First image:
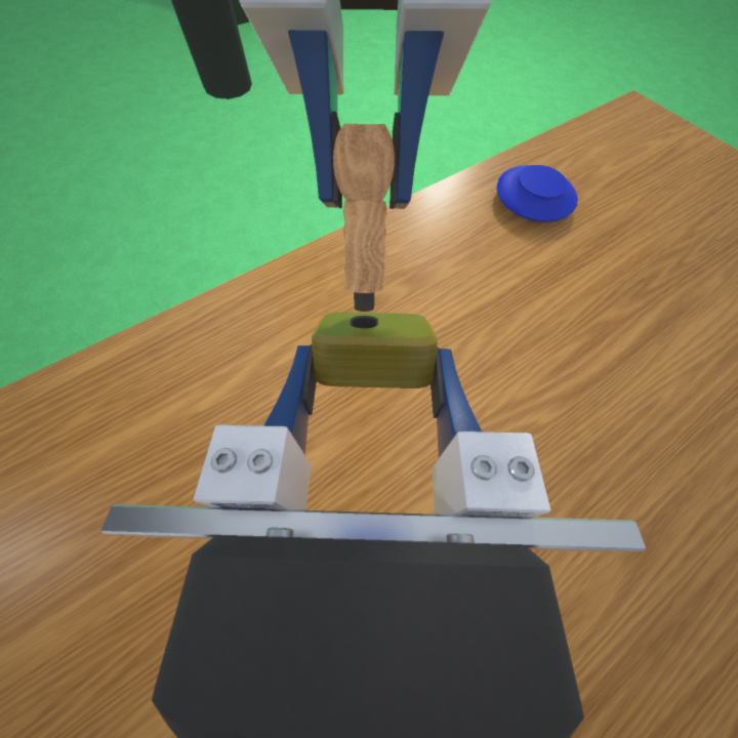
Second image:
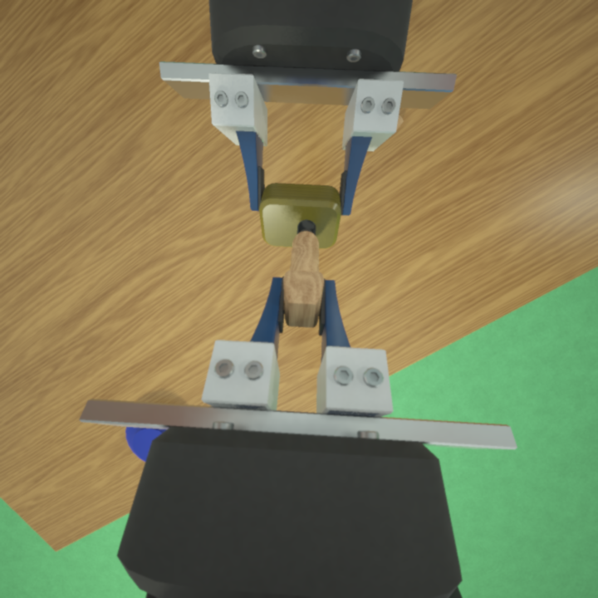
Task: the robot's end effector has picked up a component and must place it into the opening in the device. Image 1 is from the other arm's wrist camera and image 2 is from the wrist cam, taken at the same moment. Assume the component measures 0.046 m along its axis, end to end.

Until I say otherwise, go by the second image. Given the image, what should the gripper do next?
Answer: It's lined up and straight, so slide it straight in.
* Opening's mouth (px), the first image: (364, 321)
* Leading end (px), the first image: (364, 307)
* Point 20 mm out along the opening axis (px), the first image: (364, 257)
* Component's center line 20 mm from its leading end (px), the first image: (364, 240)
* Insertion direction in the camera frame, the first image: [-0.01, 0.89, 0.46]
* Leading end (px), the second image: (306, 237)
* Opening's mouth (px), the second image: (306, 231)
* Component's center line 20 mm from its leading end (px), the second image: (304, 267)
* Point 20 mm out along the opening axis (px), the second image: (304, 259)
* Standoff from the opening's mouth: 4.9 mm
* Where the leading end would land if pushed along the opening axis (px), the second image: (306, 231)
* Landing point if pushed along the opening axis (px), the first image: (364, 321)

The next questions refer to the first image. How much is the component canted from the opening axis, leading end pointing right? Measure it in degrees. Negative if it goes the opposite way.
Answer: 0
